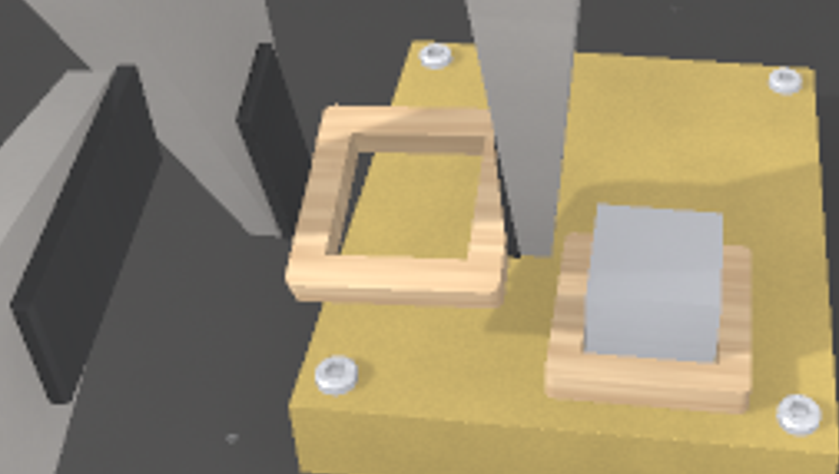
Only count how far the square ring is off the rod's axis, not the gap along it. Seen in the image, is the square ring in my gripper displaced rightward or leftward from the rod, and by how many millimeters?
Leftward, 34 mm
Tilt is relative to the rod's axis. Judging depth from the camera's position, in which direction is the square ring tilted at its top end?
Toward the camera's position
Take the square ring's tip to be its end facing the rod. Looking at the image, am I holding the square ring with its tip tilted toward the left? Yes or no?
No
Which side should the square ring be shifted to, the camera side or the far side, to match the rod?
The camera side, 3 mm.
